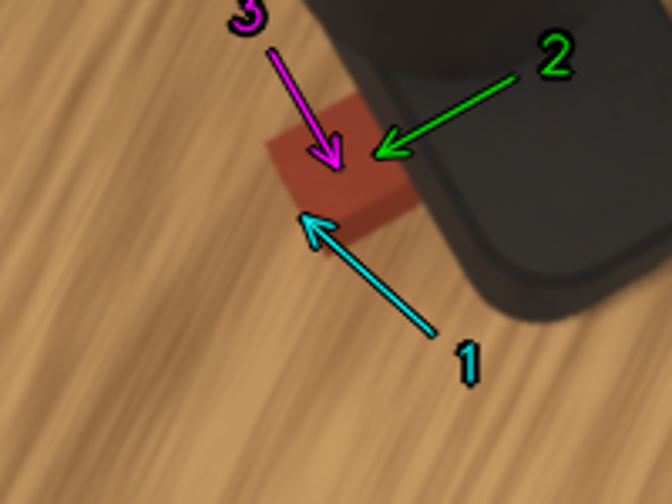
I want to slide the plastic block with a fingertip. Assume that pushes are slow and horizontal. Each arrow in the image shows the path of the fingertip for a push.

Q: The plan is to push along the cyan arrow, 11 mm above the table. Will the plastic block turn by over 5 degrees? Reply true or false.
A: true
